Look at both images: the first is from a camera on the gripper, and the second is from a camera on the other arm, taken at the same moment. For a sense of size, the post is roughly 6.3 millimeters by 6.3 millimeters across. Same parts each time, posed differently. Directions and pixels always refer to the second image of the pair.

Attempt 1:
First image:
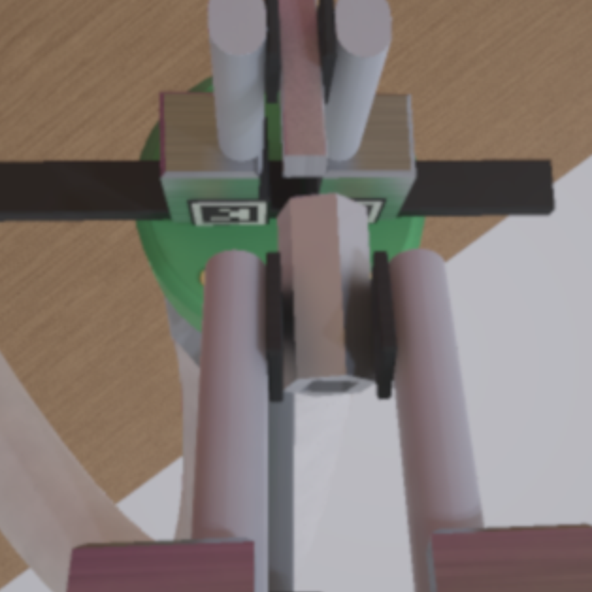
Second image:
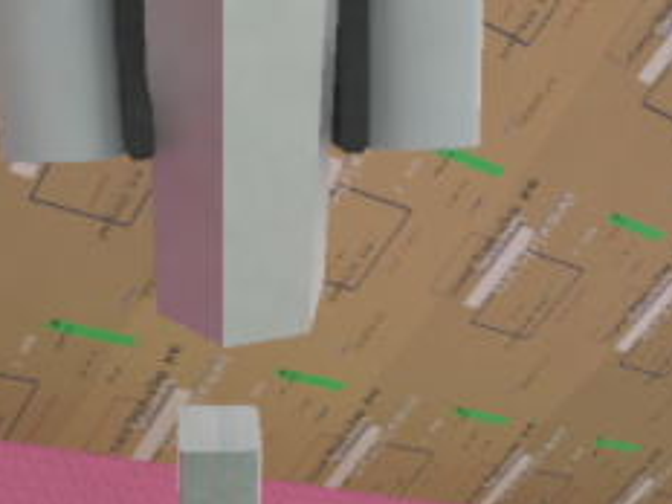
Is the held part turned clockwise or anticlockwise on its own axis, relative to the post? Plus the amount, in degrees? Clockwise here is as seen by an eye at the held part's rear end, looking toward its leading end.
clockwise, 14°

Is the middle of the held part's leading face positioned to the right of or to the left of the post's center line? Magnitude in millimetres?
right, 1.5 mm

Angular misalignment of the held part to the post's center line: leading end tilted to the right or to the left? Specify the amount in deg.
right, 1°

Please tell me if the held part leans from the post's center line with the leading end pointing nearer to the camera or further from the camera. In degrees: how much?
further, 4°

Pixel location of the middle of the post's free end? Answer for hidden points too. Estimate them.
(219, 428)

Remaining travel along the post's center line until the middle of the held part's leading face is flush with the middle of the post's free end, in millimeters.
9.1 mm

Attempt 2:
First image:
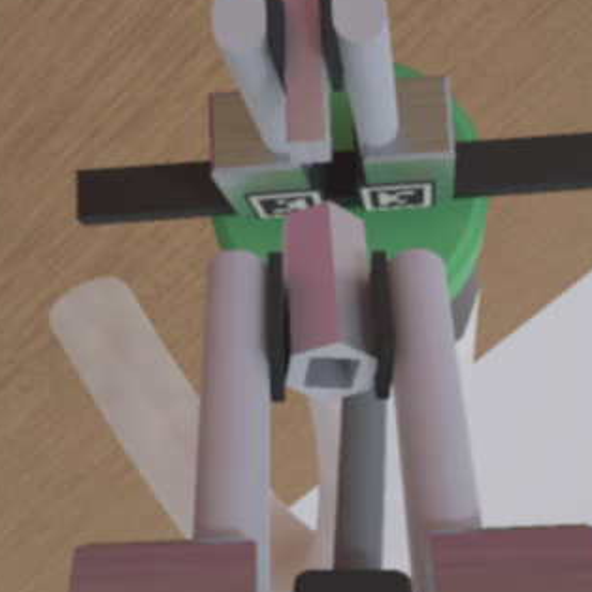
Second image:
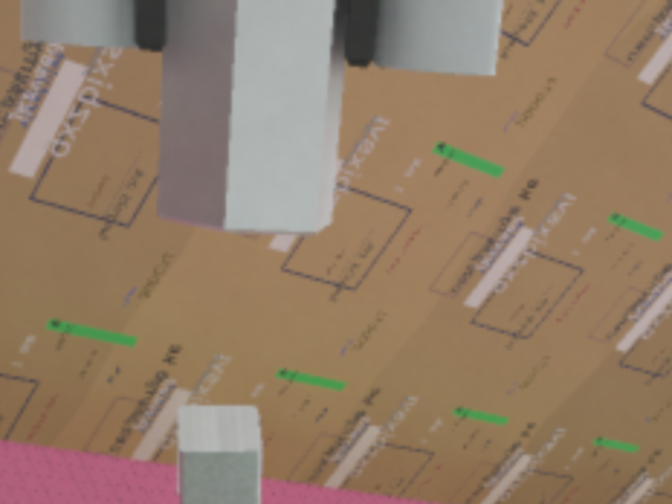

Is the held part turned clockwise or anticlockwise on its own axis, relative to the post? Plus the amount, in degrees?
clockwise, 17°

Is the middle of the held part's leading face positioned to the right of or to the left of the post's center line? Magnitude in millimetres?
right, 1.7 mm

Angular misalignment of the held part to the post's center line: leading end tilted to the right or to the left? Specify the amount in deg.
left, 3°

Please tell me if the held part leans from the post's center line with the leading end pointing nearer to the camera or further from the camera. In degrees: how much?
nearer, 19°

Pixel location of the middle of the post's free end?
(219, 428)

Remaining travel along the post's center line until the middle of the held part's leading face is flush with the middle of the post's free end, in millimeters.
15.4 mm

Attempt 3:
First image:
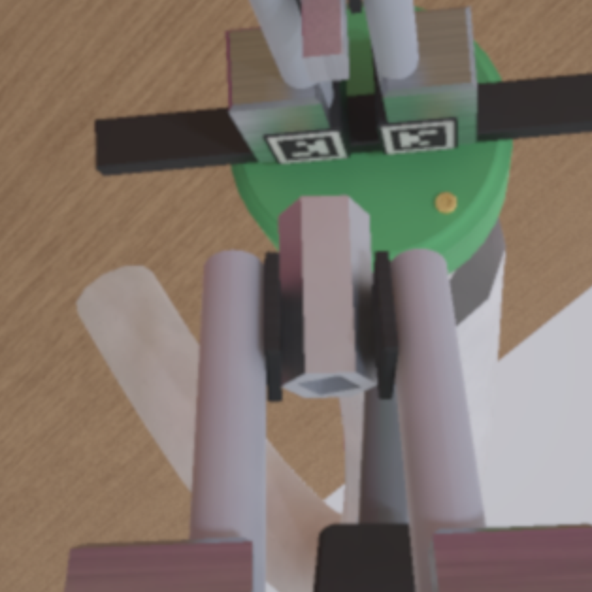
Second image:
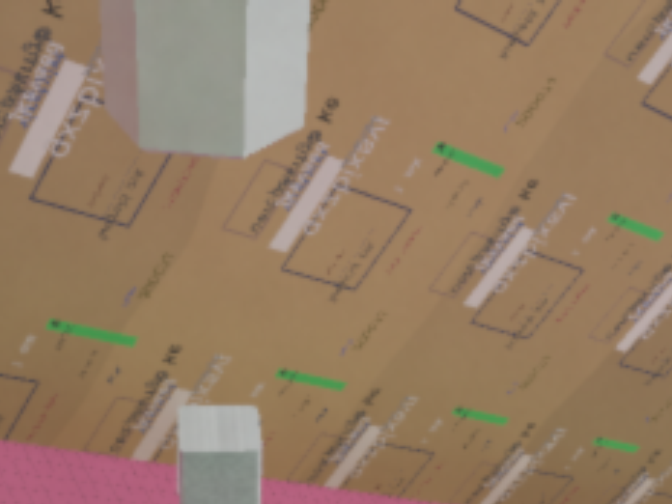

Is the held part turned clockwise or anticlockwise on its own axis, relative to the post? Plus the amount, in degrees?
anticlockwise, 20°

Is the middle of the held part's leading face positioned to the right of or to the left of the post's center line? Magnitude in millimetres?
left, 1.2 mm

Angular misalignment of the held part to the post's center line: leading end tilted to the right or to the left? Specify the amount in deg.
0°

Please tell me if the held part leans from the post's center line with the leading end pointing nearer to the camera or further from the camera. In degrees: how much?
0°

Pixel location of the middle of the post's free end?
(219, 428)

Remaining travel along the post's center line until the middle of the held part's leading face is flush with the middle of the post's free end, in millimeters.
24.2 mm

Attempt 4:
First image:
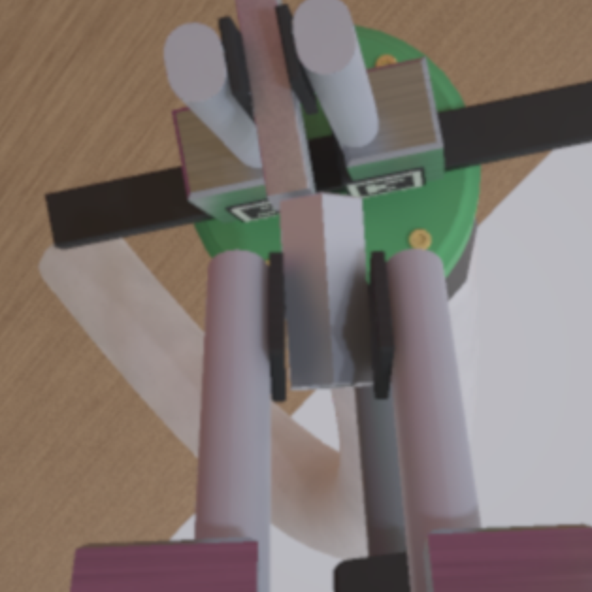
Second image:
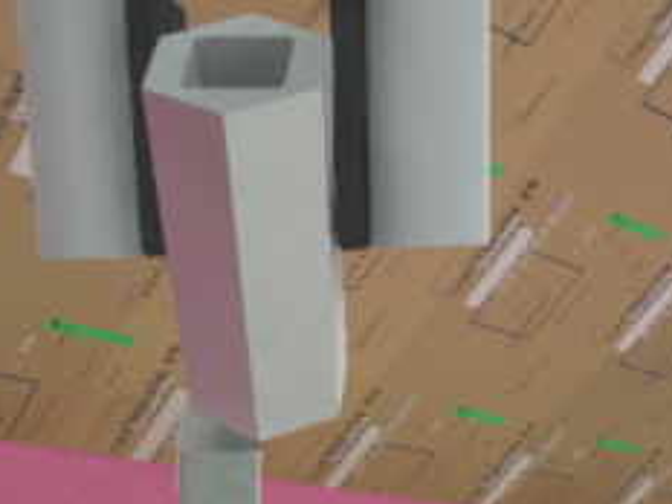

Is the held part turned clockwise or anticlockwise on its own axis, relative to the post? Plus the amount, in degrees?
clockwise, 11°

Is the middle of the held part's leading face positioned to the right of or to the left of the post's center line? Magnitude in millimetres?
right, 3.9 mm

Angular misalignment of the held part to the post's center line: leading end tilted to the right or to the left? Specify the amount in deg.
right, 6°

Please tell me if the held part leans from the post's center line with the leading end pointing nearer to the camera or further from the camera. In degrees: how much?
further, 7°

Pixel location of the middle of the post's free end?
(219, 428)

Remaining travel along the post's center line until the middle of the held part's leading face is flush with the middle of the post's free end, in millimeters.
2.2 mm

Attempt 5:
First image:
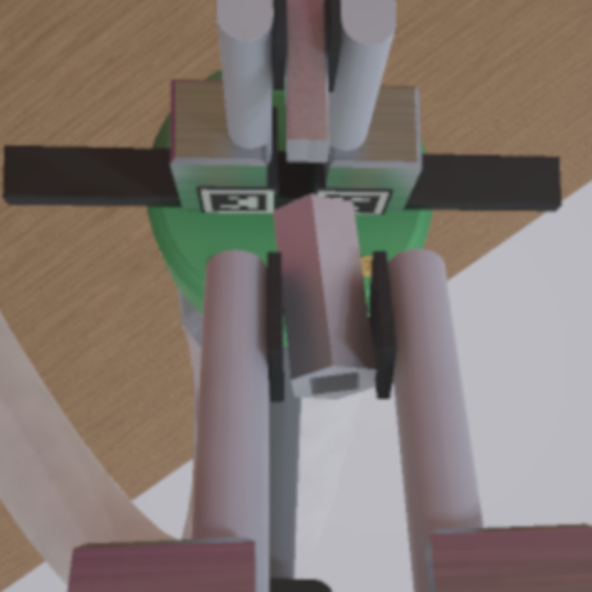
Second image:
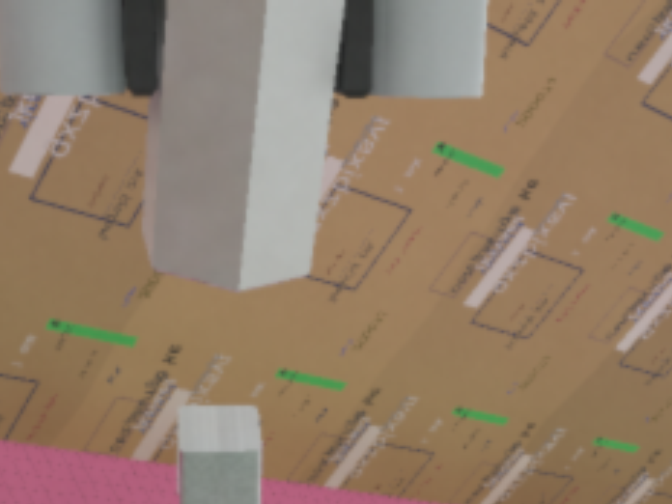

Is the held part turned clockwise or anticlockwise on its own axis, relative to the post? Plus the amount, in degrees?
anticlockwise, 6°

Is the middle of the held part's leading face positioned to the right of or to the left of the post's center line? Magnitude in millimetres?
right, 0.3 mm

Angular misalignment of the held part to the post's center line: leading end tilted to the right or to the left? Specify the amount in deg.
left, 4°

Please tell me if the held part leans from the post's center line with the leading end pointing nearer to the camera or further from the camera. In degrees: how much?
nearer, 4°

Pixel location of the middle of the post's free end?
(219, 428)

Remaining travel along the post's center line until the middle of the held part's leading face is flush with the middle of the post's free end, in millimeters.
12.8 mm
